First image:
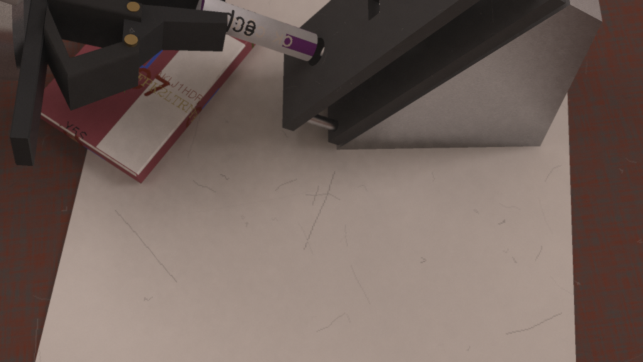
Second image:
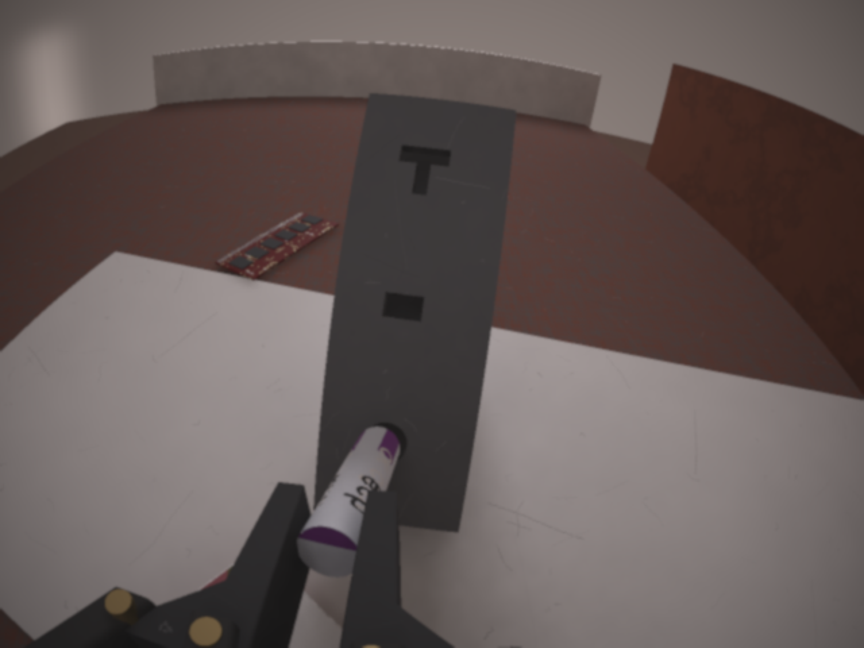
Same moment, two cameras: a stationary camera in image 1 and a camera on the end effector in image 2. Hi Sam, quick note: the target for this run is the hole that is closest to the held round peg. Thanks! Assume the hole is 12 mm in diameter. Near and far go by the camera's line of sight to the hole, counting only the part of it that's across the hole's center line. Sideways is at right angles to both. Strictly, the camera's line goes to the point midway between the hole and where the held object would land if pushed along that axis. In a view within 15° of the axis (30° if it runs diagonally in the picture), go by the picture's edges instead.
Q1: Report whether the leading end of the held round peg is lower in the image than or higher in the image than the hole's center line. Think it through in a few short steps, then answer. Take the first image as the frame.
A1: Tip at (310, 47), hole at (316, 51)
Gap along the axis ≈ 2.2 mm
Pushed straight in, it lands at (315, 49)
Its miss has a component of 2.3 px toward the top of the picture
Scale that way ≈ 2.47 px/mm
Offset = 2.3 / 2.47 = 0.9 mm
Answer: Higher

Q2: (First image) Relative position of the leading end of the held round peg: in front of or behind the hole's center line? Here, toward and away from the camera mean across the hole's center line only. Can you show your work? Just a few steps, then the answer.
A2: The first image: tip at (310, 47), hole at (316, 51)
The second image: tip at (378, 446), hole at (385, 443)
Let g be the gap along the axis, d the offset away from the first image's camera, and s the offset downward in the first image
s ≈ -0.9 mm
In the first image it looks 2.6 mm out along the axis: 0.88 g + 0.47 d = 2.6
In the second image it looks 1.6 mm out along the axis: 0.32 g + 0.86 d + 0.39 s = 1.6
Solving: g = 2.2 mm, d = 1.5 mm
Answer: Behind

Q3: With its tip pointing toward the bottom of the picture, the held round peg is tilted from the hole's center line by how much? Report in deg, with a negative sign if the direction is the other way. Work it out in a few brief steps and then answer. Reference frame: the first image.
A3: Tip at (310, 47)
30 mm back along its center line: (243, 24)
If it were straight, that would be at (246, 22)
The difference has a component of 2.9 px toward the bottom of the picture
At about 2.59 px/mm, that's 2.9 / 2.59 = 1.1 mm
Its back end leans asin(1.1 / 30) = 2° that way, so its tip points toward the top of the picture
Answer: -2

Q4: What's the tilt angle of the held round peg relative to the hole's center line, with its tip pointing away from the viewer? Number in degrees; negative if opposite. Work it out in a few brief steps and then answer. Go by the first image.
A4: Tip at (310, 47)
30 mm back along its center line: (243, 24)
If it were straight, that would be at (246, 22)
The difference has a component of 3.4 px away from the viewer
At about 1.0 px/mm, that's 3.4 / 1.0 = 3.4 mm
Its back end leans asin(3.4 / 30) = 7° that way, so its tip points toward the viewer
Answer: -7
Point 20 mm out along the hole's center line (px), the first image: (274, 35)
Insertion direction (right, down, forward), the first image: [0.82, 0.23, 0.52]
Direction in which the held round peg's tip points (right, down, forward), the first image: [0.88, 0.23, 0.42]
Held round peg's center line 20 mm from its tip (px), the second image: (362, 480)
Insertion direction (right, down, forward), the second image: [0.01, 0.00, 1.00]
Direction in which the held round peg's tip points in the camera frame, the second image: [0.06, -0.11, 0.99]
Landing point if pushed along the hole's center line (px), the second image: (379, 444)

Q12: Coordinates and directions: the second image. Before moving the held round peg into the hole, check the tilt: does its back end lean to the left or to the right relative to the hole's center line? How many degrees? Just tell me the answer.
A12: 1° left

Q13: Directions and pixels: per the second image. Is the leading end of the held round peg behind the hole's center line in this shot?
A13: Yes

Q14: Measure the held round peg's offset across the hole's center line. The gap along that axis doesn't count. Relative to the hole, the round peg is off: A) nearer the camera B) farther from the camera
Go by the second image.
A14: B
